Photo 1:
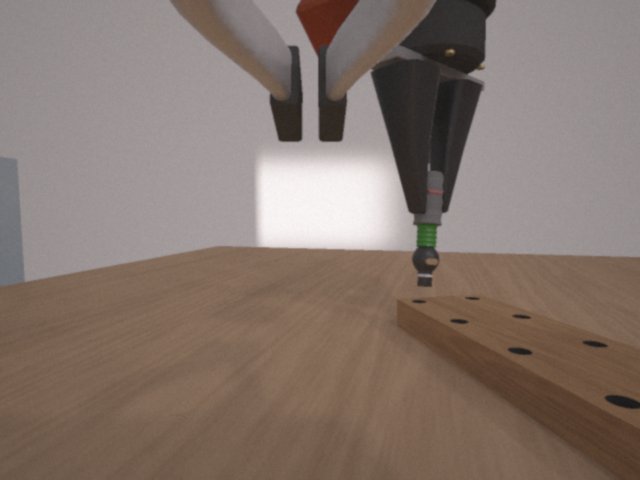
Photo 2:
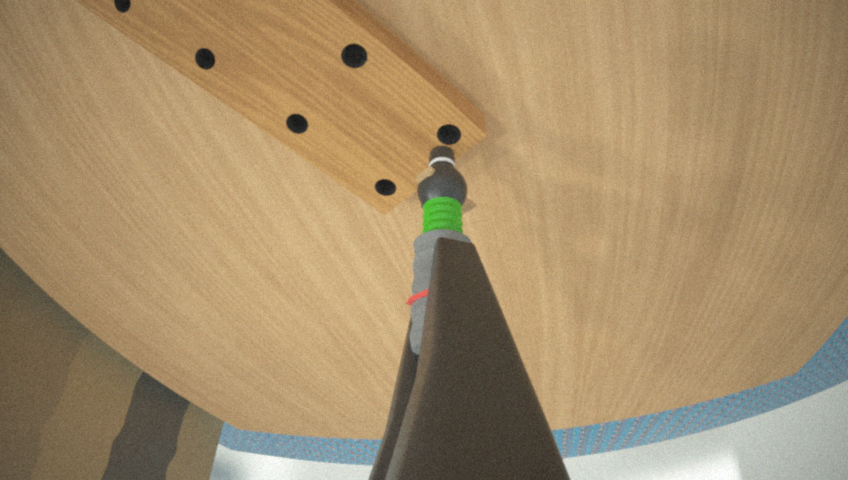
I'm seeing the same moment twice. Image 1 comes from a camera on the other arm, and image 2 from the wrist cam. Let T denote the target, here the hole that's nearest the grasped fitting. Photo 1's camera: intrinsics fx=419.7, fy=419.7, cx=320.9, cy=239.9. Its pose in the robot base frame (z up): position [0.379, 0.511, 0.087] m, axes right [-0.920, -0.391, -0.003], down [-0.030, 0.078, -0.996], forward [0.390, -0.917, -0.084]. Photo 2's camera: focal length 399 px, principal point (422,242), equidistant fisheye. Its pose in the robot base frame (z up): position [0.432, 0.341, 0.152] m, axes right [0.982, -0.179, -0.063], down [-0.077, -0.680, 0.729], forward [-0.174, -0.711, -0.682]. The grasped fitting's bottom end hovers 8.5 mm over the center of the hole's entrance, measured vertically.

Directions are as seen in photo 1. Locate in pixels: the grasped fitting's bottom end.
(424,286)
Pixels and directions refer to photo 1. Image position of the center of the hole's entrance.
(419,301)
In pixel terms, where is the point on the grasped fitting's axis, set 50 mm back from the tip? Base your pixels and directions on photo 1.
(428,201)
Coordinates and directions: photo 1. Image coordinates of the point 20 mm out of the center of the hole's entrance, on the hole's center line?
(419,267)
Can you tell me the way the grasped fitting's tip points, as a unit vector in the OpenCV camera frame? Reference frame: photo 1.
[-0.07, 0.99, -0.10]
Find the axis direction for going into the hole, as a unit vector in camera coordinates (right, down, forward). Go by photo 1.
[0.00, 1.00, 0.08]
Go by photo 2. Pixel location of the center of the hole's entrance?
(448,134)
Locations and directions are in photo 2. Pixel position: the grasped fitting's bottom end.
(441,153)
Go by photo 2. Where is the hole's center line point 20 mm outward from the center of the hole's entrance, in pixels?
(448,168)
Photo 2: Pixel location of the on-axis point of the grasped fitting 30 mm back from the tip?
(442,227)
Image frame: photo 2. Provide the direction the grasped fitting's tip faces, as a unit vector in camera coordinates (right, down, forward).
[0.02, -0.85, 0.53]
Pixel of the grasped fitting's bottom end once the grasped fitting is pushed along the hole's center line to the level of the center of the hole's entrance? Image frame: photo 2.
(442,140)
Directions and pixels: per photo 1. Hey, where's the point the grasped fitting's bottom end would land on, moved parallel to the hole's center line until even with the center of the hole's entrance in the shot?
(424,301)
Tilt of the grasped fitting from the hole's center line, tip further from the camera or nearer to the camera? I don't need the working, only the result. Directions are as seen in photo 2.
Nearer
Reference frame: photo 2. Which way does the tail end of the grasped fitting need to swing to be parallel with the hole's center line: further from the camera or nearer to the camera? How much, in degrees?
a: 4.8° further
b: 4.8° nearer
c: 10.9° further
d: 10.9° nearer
d
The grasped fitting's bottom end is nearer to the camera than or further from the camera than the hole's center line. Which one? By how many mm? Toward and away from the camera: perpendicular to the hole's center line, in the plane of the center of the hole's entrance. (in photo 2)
Further, 2.6 mm
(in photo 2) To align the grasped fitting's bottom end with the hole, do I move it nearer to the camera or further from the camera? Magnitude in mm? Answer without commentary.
Nearer, 2.6 mm
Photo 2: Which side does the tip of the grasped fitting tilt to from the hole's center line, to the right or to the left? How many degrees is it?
Left, 2.2°
